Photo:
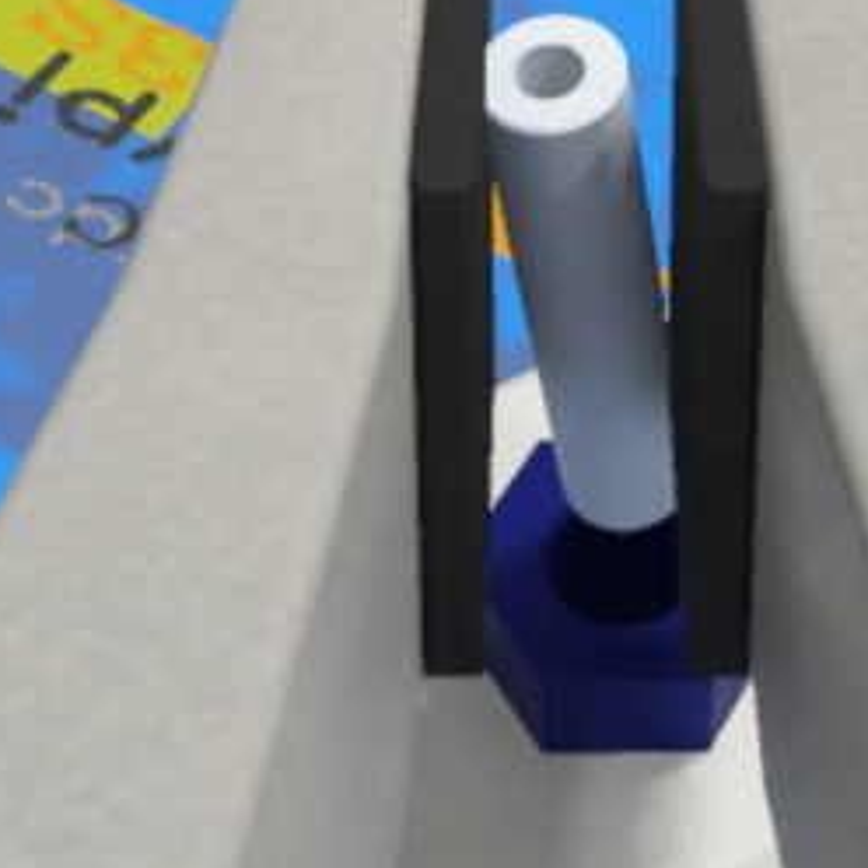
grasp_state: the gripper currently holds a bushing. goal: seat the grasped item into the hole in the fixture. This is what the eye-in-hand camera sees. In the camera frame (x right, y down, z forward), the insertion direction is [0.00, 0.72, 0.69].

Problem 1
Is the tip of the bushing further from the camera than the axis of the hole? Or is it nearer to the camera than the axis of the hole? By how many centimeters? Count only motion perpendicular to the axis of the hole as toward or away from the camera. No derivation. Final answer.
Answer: Further, 0.02 cm

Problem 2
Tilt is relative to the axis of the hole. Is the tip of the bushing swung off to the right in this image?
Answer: Yes.

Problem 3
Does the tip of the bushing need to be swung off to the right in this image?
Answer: No.

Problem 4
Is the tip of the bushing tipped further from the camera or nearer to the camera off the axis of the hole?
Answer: Further

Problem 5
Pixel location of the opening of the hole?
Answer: (623, 555)

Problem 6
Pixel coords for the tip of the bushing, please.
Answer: (626, 472)

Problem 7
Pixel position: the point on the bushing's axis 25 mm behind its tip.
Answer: (562, 141)

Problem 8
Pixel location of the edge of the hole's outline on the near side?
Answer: (621, 619)

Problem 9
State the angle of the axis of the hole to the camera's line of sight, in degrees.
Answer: 35°

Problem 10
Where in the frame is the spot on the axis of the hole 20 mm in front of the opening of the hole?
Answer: (631, 289)

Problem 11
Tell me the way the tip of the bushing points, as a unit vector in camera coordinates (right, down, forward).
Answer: [0.12, 0.67, 0.73]

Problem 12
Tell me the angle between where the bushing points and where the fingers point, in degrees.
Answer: 68°

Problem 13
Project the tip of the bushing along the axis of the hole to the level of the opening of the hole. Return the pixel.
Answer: (624, 551)
